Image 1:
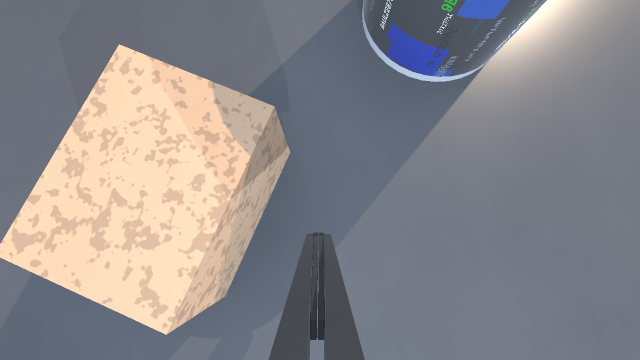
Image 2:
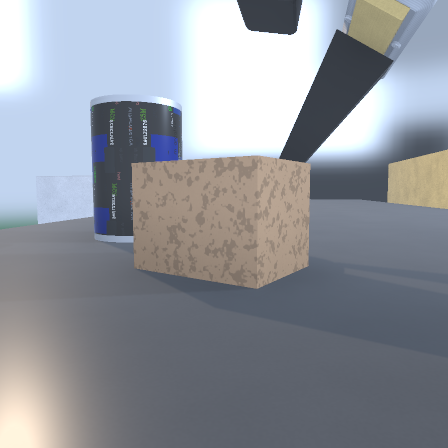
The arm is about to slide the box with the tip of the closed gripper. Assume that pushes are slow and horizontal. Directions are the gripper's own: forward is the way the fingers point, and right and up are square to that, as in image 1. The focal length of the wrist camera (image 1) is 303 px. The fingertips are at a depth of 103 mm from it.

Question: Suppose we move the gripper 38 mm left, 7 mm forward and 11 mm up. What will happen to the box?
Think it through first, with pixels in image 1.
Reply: The push goes from (318, 240) to (209, 202).
In image 1, it goes mostly left.
The center of mass is at (180, 190). Projected to the push's height, it's at (168, 186).
The push's line passes through the center of mass.
Pushing left, through the center of mass, slides it with almost no turn.
Answer: It slides along with almost no turn.
